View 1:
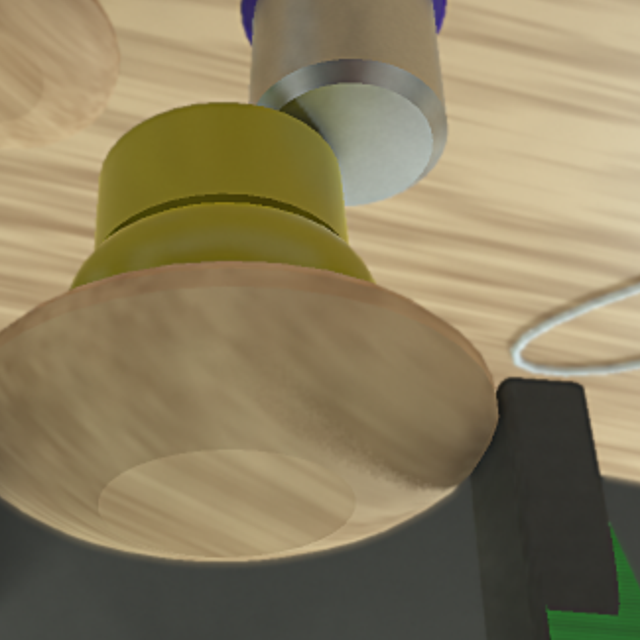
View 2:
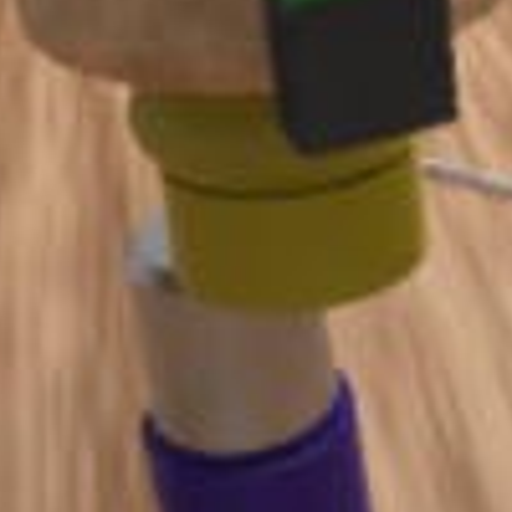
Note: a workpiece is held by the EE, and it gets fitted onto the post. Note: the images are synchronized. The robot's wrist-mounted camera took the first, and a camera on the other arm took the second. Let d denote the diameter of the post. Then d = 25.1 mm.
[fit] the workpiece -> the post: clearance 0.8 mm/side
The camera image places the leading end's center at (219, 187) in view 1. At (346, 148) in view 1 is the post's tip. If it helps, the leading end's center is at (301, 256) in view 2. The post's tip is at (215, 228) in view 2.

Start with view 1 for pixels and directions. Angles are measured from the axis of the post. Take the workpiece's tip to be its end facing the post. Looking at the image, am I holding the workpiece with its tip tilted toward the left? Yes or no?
Yes
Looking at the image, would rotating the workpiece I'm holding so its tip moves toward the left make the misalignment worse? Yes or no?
Yes
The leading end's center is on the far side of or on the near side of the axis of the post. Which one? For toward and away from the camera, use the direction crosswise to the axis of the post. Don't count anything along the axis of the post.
Far side
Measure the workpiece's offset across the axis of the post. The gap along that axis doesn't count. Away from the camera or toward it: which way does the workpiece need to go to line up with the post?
toward
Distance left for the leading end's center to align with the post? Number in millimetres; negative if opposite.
-15.9
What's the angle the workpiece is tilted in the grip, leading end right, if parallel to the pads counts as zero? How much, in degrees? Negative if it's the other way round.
-4.3
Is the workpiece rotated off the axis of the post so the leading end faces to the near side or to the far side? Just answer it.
Near side
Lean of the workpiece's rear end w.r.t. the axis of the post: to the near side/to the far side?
Far side
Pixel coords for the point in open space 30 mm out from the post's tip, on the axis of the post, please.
(352, 343)
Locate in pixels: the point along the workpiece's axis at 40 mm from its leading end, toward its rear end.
(225, 470)
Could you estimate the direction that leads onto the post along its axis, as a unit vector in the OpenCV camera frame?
[0.07, -0.76, 0.65]
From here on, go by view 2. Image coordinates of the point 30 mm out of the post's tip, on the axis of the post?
(176, 13)
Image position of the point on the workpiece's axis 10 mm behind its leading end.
(292, 181)
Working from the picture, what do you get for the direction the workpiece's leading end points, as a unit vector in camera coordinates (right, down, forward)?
[0.09, 0.93, 0.35]
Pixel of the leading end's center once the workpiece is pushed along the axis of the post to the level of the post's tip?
(302, 267)
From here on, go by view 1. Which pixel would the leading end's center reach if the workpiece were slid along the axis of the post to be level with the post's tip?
(220, 178)
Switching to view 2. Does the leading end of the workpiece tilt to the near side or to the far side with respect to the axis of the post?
Near side
